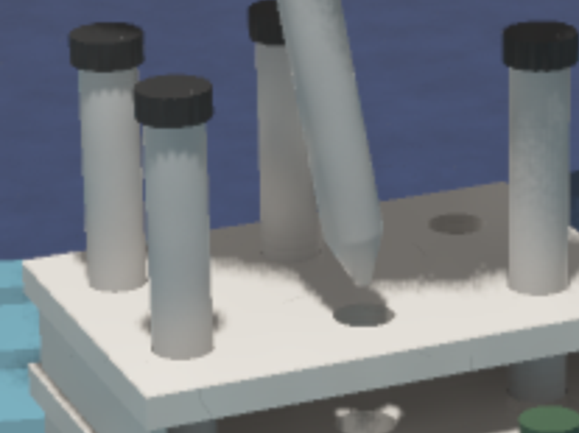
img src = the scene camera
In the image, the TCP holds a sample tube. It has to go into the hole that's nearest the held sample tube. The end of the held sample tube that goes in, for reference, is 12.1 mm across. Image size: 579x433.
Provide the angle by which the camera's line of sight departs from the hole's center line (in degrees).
67.5

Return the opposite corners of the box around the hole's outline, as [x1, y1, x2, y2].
[332, 303, 395, 327]

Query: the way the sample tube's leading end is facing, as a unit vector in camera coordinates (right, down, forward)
[0.20, 0.93, 0.30]

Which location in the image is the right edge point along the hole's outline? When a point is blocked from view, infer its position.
(395, 314)

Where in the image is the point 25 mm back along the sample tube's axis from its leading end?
(340, 166)

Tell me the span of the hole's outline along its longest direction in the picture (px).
63

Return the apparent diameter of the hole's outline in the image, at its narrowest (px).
24

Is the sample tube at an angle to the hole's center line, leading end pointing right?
yes

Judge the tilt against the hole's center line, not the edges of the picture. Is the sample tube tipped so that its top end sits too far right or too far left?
left

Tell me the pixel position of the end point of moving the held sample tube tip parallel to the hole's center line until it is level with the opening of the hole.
(363, 315)

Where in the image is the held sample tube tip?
(363, 283)

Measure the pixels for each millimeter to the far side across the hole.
1.9

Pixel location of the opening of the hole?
(363, 315)
